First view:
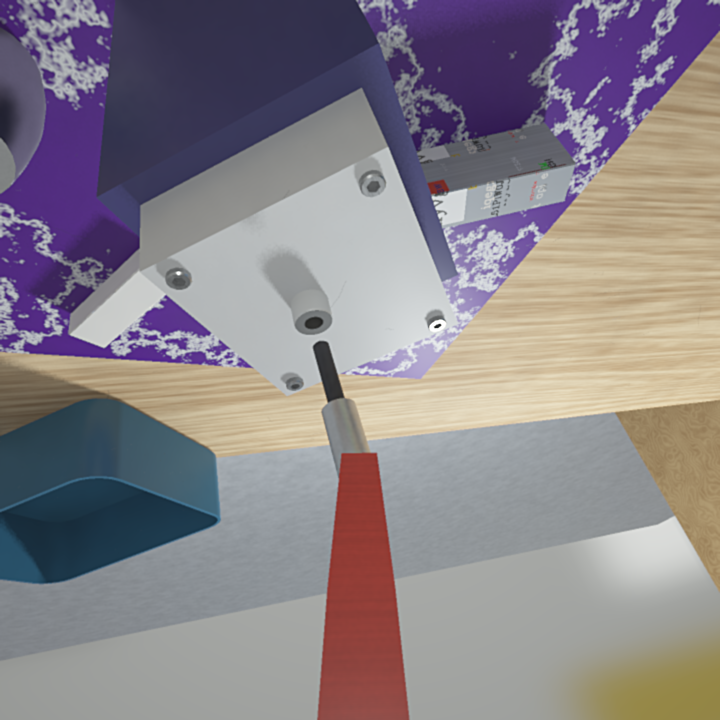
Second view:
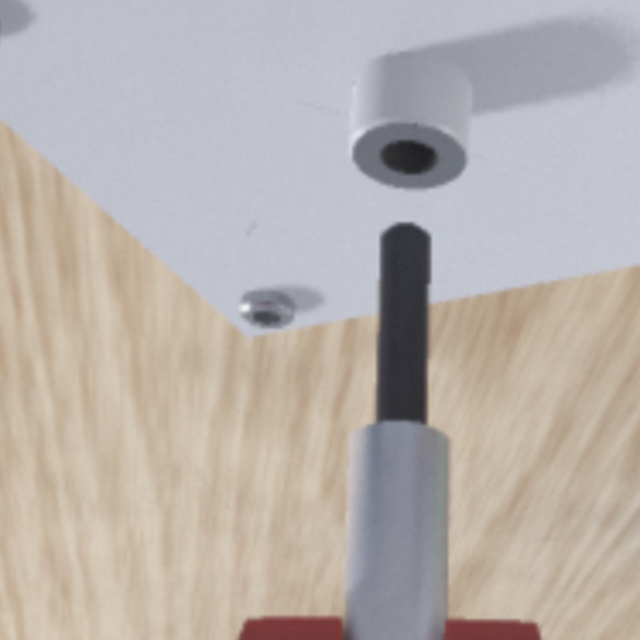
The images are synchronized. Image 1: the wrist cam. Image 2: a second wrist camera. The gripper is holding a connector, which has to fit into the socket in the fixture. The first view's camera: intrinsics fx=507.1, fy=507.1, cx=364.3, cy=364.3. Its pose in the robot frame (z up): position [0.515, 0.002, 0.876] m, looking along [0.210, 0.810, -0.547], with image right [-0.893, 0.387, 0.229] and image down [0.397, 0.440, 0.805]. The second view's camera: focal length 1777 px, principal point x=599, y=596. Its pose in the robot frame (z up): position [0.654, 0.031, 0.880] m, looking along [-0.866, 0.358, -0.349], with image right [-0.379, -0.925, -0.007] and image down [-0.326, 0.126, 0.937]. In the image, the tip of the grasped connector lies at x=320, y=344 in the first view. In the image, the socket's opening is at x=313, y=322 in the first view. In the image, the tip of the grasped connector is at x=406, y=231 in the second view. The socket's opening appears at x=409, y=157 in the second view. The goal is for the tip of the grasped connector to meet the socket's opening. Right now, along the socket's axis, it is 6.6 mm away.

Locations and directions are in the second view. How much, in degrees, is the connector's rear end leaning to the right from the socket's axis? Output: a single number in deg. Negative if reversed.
1

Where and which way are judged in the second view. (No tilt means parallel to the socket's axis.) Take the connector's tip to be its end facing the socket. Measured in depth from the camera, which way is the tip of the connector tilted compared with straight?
Toward the camera

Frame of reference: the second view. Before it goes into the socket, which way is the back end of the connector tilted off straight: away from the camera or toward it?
The back end is tilted 2° away from the camera.
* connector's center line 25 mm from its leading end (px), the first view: x=346, y=436
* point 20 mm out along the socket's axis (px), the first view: x=329, y=392
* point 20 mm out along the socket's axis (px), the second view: x=397, y=380
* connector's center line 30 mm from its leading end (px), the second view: x=396, y=592
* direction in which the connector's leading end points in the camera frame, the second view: [-0.01, -0.95, 0.31]
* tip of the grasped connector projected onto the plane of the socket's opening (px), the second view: x=409, y=159
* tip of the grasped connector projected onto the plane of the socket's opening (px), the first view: x=315, y=322
